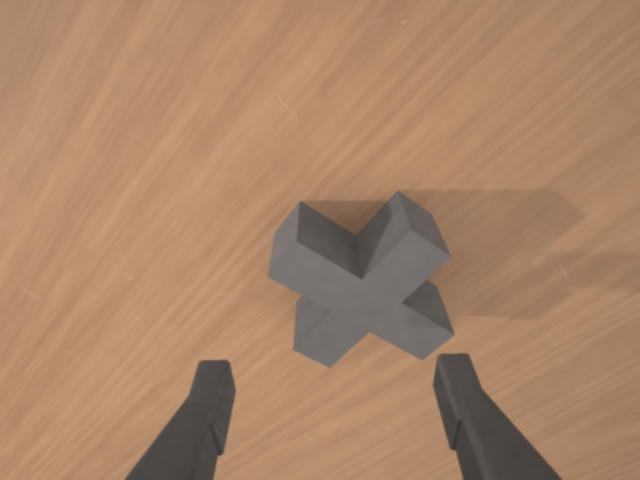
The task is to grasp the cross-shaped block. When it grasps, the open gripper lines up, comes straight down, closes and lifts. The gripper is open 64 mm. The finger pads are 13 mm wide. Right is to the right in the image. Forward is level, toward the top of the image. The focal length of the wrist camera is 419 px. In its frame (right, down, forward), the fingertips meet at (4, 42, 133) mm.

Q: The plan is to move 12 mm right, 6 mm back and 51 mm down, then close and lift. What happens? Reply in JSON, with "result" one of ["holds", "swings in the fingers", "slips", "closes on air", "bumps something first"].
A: {"result": "holds"}

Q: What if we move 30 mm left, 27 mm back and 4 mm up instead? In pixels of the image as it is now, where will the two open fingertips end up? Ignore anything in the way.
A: (154, 437) and (339, 433)

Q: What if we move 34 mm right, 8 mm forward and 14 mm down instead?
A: (338, 325) and (530, 319)

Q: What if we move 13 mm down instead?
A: (239, 345) and (425, 340)

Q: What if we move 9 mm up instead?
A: (227, 401) and (441, 396)

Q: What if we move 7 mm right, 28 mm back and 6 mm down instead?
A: (262, 414) and (437, 410)

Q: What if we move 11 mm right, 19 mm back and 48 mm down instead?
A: (282, 315) and (427, 311)

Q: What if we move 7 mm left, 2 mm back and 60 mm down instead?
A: (240, 268) and (385, 264)
